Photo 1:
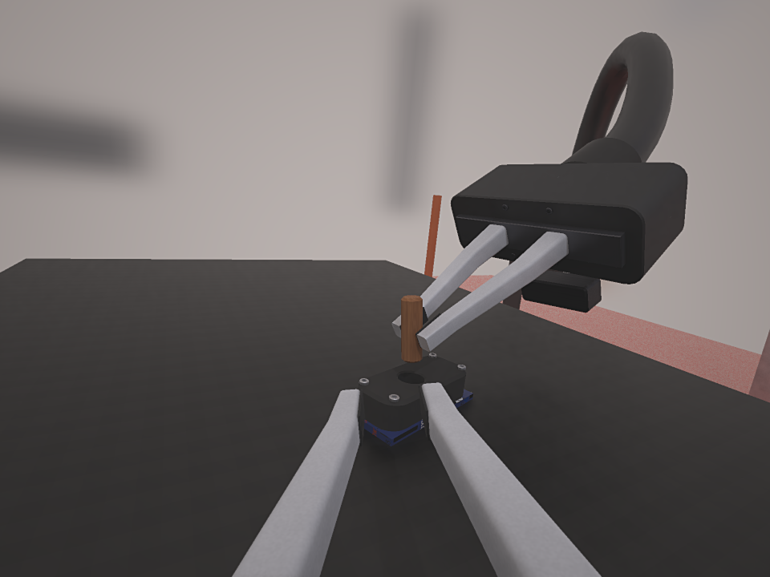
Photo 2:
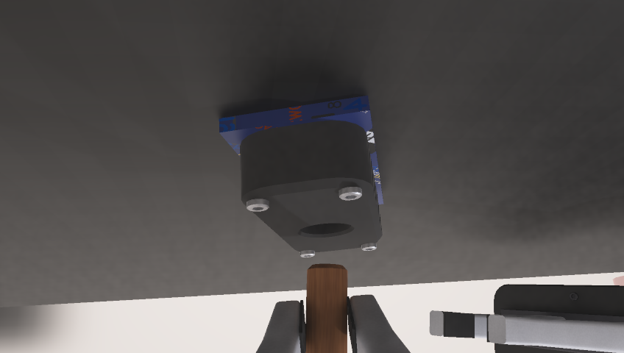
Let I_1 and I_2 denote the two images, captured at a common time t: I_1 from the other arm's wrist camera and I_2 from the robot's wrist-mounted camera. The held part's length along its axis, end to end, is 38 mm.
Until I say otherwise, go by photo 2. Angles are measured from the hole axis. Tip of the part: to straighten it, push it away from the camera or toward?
Away

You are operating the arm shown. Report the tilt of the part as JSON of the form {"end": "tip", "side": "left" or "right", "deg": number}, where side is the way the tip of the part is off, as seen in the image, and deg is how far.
{"end": "tip", "side": "right", "deg": 5.8}

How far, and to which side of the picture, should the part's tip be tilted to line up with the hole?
5.8° to the left
